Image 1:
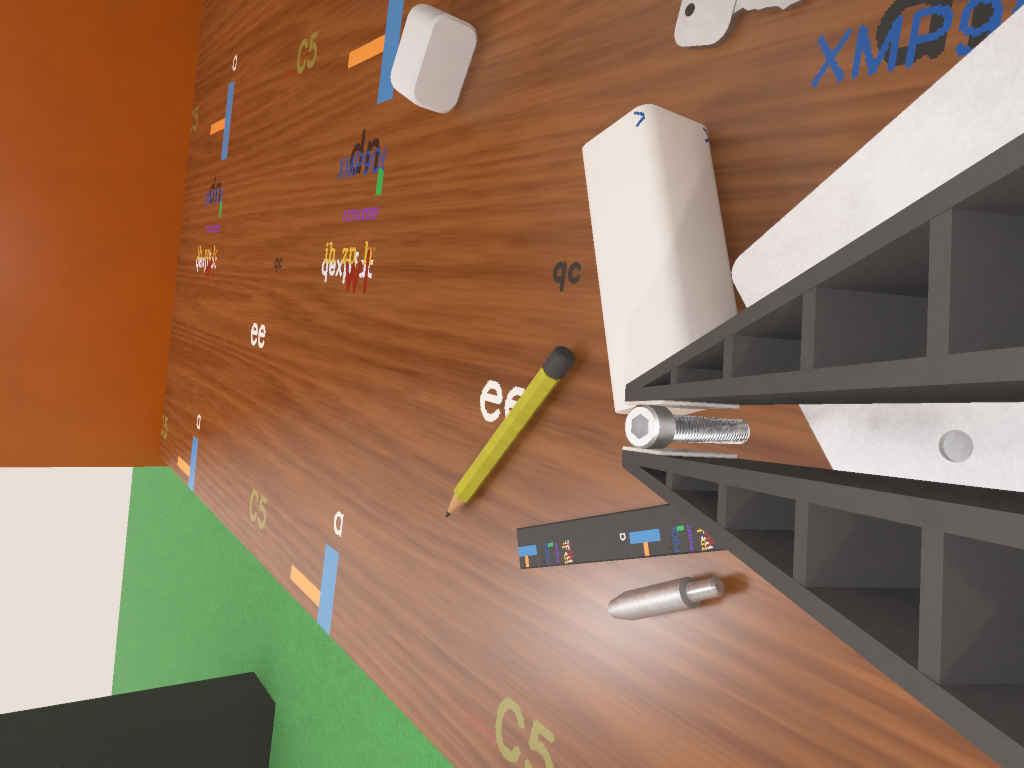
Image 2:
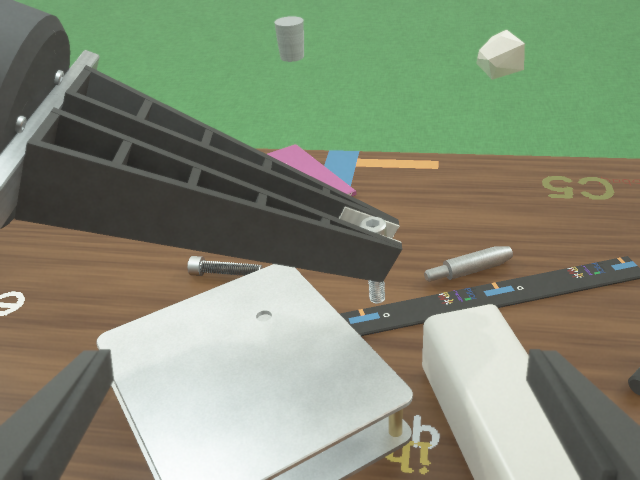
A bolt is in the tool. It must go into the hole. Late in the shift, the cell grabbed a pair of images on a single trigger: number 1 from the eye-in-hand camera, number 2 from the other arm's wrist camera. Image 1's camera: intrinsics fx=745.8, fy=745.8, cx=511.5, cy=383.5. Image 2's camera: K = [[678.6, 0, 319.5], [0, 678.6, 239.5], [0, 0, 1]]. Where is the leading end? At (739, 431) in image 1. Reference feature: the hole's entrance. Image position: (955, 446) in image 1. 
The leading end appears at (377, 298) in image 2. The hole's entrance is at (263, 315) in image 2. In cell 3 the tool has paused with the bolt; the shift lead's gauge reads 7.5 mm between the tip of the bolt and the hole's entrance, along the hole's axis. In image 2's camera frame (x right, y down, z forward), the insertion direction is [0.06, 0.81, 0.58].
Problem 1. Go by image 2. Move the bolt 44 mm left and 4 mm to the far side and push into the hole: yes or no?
No. Tilt the bolt's rear end 2.0° right, pivoting on its leading end. Then make that move, and guide it straight in.
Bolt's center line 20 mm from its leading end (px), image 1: (686, 428)
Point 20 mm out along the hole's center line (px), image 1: (905, 445)
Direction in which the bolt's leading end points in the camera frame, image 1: [0.78, 0.07, 0.62]
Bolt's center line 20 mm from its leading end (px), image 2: (374, 257)
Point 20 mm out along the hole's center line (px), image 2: (258, 276)
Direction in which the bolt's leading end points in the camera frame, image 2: [0.10, 0.80, 0.59]
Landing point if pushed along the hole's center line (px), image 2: (377, 313)
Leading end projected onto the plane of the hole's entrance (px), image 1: (759, 432)
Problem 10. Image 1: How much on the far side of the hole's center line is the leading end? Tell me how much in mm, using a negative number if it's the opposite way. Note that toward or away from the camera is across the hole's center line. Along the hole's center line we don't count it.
44
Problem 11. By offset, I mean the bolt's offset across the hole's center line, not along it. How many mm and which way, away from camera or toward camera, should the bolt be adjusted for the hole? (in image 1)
44 mm toward the camera.
